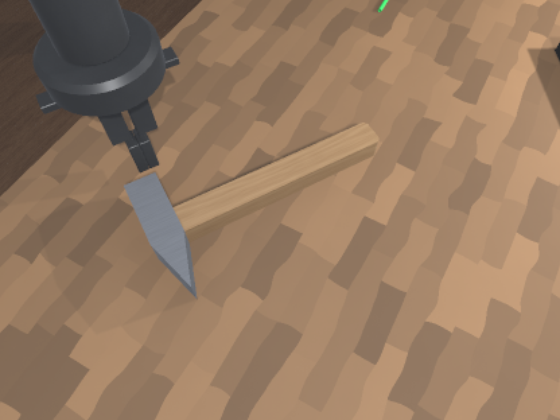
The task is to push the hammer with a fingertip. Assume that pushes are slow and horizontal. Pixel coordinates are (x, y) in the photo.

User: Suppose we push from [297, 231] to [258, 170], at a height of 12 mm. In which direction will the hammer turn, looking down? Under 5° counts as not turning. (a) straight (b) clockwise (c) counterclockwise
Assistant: c
